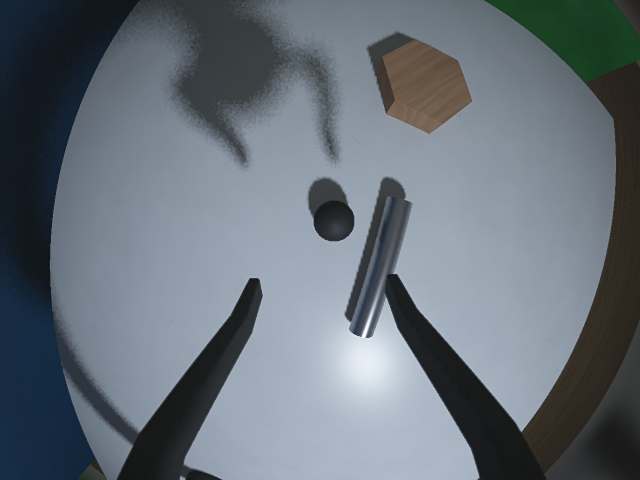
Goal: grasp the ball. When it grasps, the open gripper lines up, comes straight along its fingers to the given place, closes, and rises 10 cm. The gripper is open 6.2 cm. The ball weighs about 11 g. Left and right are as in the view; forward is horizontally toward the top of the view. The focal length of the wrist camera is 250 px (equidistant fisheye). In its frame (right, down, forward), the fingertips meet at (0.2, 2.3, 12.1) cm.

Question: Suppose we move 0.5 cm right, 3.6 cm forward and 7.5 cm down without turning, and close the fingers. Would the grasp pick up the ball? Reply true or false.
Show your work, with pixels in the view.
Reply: Open fingertips: (288, 215) and (368, 212)
Their height above the table: 1.7 cm
Way in: clear.
The fingers overlap it by 1.7 cm from their tips.
Width at the pads: 3.2 cm
Once gripped, the pads press on it head-on.
Weight: about 11 g
Center of mass: (334, 220)
The pads can hold that.
Answer: true
